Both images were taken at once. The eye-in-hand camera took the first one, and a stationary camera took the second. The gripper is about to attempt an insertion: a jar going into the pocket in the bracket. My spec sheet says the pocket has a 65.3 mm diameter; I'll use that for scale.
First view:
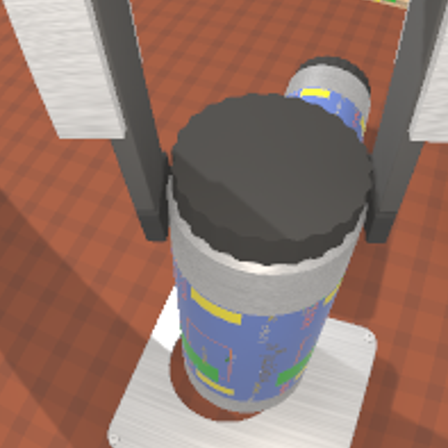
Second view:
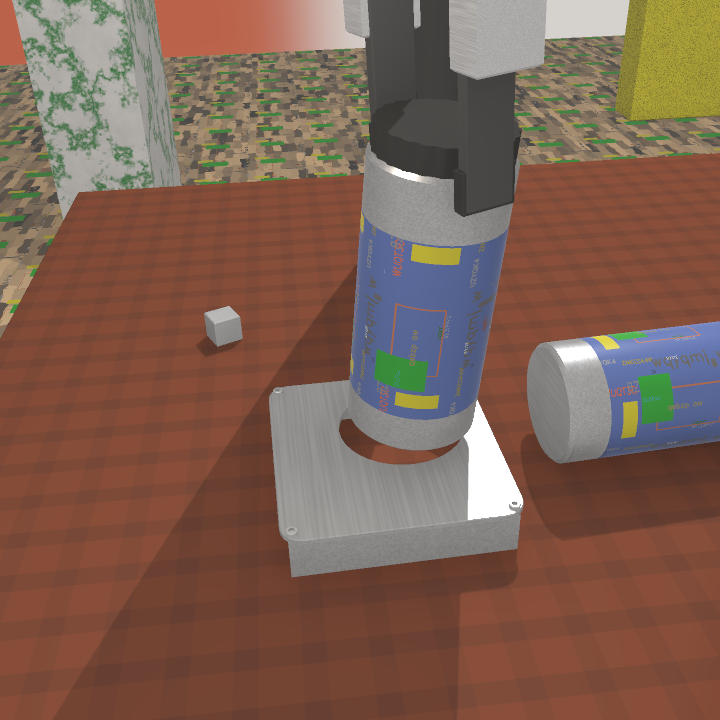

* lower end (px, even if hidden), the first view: [245, 356]
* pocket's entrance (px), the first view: [228, 364]
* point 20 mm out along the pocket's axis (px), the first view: [225, 352]
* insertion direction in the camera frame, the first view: [-0.03, 0.61, 0.79]
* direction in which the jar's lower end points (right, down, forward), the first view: [-0.11, 0.66, 0.75]
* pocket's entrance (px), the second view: [401, 424]
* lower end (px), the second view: [410, 411]
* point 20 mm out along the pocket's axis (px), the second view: [401, 393]
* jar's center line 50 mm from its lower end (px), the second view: [420, 328]
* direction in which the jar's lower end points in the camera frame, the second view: [-0.07, 0.82, 0.56]
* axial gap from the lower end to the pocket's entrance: 15 mm
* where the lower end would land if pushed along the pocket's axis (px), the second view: [410, 434]
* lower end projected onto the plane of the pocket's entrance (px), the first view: [245, 365]

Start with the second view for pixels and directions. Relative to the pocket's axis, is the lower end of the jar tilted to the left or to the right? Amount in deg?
left, 5°

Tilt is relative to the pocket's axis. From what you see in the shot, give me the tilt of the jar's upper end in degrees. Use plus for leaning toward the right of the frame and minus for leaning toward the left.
5°

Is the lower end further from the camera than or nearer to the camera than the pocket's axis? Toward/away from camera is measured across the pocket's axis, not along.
nearer

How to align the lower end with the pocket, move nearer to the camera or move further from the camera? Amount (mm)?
further, 9 mm

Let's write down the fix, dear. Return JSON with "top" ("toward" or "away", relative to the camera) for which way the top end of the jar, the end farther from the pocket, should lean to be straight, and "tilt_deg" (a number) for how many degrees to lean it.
{"top": "away", "tilt_deg": 3}

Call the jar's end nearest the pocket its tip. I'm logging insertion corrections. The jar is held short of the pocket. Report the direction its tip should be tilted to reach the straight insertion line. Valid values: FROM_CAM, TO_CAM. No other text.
TO_CAM

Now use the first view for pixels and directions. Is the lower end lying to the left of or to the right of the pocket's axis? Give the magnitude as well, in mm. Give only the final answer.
right, 10 mm

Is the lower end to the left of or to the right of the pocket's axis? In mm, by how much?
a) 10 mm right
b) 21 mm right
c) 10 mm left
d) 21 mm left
a
